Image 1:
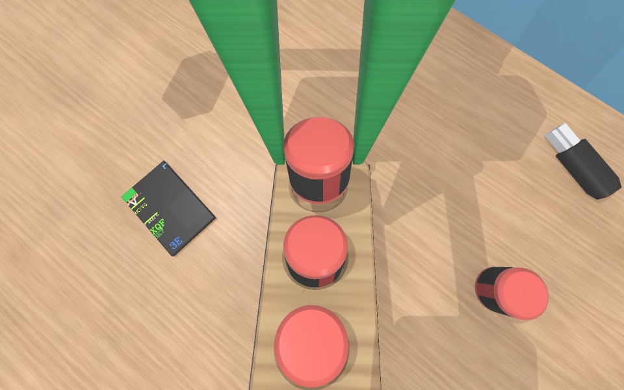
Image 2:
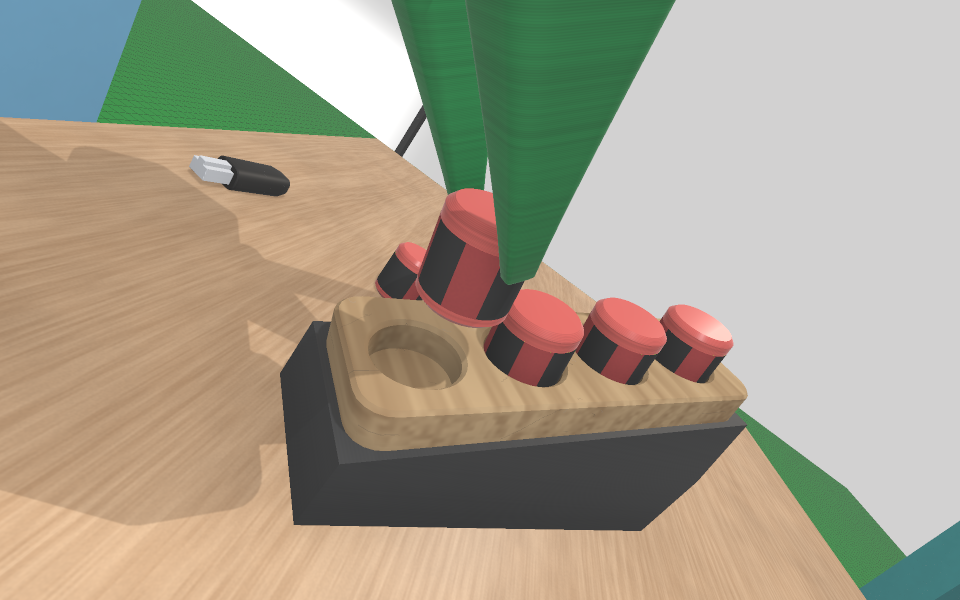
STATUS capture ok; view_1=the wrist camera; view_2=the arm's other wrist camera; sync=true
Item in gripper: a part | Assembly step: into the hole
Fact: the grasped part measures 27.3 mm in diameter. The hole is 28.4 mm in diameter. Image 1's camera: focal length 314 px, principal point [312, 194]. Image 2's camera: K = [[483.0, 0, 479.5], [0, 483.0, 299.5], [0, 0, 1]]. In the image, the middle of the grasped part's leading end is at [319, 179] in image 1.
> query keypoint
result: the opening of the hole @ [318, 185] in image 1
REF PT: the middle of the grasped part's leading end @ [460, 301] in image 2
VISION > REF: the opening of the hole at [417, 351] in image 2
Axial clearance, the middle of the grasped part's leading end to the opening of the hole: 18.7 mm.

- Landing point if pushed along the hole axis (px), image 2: [440, 351]
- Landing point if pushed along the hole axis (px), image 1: [318, 198]
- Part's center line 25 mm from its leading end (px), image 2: [493, 224]
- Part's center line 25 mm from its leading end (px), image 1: [318, 147]
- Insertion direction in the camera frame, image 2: [-0.34, 0.81, 0.48]
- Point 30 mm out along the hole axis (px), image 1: [319, 151]

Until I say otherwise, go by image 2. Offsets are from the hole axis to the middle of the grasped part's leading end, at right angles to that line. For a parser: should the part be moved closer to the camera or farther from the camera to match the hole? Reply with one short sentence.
It should be moved closer to the camera.

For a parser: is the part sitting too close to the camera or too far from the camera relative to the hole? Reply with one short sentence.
It is too far from the camera.

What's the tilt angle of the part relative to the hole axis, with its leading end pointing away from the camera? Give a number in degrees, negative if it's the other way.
1

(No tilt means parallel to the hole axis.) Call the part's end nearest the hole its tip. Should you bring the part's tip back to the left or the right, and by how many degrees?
The right, 2°

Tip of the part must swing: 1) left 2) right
2
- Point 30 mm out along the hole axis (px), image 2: [449, 265]
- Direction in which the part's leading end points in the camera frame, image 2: [-0.36, 0.79, 0.50]
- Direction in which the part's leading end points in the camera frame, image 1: [0.03, 0.46, 0.89]
